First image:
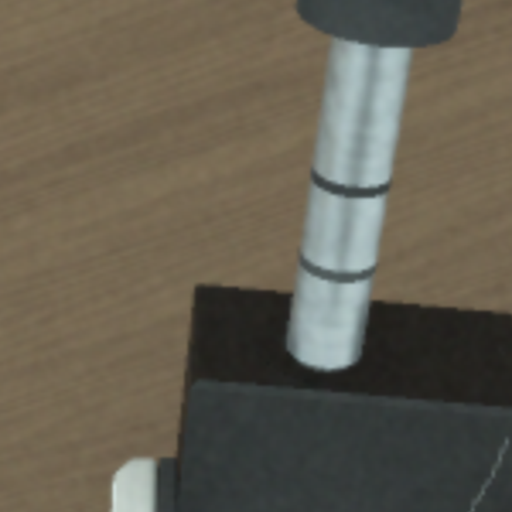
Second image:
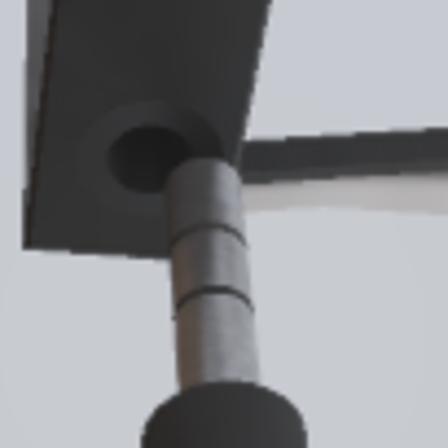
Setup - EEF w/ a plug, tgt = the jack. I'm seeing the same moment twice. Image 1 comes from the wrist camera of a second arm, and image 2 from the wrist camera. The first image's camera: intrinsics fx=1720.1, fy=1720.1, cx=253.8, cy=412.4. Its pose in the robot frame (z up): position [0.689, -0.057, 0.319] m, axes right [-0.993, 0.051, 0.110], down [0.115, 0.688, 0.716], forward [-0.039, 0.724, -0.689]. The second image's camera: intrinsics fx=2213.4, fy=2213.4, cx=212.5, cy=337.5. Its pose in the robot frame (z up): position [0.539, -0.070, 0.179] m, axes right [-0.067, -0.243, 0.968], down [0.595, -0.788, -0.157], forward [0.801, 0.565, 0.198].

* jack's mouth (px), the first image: (323, 347)
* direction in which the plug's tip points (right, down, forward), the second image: [-0.06, -0.68, 0.73]
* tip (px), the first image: (322, 356)
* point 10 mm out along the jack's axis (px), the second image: (153, 237)
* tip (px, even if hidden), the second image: (202, 181)
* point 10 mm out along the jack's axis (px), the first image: (339, 245)
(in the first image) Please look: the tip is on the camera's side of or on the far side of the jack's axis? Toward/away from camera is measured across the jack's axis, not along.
camera's side
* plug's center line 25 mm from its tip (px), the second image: (220, 392)
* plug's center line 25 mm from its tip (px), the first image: (366, 79)
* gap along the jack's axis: 1.7 mm
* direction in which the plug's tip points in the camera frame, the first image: [-0.11, 0.82, 0.55]
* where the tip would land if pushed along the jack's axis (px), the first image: (319, 373)
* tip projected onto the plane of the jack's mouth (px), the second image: (201, 168)
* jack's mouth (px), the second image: (150, 159)
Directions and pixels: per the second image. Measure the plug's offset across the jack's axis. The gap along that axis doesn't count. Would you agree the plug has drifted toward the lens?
No
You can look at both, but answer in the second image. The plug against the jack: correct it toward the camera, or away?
toward the camera
